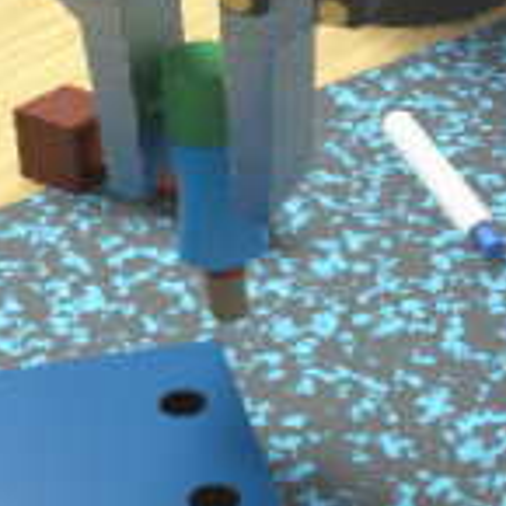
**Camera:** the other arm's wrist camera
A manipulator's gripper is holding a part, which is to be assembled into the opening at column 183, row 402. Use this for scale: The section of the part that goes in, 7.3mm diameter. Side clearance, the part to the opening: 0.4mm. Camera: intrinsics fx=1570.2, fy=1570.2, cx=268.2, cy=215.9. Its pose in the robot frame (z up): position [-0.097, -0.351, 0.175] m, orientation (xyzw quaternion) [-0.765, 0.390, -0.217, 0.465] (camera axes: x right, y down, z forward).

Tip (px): (228, 312)
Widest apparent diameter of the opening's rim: 46 px
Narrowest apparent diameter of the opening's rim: 27 px
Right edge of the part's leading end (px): (248, 310)
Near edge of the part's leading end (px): (229, 323)
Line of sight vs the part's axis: 55°
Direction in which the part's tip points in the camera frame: [0.07, 0.85, 0.52]
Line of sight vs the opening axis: 55°
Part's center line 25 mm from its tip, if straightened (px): (222, 191)
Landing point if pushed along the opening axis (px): (230, 341)
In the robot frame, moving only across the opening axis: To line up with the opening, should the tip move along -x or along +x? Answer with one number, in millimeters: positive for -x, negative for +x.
20.0
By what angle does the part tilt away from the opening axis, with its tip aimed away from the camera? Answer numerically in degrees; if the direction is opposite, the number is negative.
3
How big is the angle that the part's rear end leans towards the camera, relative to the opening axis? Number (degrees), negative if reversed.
3
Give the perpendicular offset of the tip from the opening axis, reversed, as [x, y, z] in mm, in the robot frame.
[-20.0, -5.3, 0.0]
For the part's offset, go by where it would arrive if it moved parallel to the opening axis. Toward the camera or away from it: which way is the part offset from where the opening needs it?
Away
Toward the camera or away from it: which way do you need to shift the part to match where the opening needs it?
Toward
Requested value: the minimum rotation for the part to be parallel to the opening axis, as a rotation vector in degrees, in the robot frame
[0, 4, 0]
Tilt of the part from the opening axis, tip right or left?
Right
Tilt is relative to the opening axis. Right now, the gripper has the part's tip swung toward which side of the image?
Right
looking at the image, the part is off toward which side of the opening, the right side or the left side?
the right side
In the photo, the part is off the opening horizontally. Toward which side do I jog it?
The left side
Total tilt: 4°
